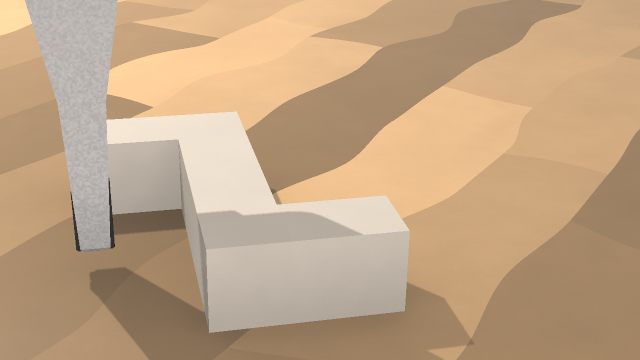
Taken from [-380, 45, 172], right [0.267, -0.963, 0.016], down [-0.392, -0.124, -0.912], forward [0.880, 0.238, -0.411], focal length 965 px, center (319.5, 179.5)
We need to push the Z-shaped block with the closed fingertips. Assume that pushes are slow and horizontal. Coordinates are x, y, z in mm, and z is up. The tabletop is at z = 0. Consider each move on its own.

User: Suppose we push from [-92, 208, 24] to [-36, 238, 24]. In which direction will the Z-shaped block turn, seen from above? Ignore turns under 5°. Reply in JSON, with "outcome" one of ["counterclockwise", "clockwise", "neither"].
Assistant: {"outcome": "clockwise"}

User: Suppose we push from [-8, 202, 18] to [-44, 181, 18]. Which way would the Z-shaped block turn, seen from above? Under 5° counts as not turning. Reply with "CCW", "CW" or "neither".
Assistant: neither

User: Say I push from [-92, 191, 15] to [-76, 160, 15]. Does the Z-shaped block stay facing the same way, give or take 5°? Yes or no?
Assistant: Yes

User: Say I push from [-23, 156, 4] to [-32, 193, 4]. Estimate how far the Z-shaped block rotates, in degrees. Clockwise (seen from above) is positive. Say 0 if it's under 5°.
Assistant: -16

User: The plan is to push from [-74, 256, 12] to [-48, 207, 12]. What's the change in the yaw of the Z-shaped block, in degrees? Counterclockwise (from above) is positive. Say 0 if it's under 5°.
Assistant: -15

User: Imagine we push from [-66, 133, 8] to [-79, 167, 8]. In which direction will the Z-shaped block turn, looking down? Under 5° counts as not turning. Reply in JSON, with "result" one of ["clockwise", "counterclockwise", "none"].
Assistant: {"result": "none"}
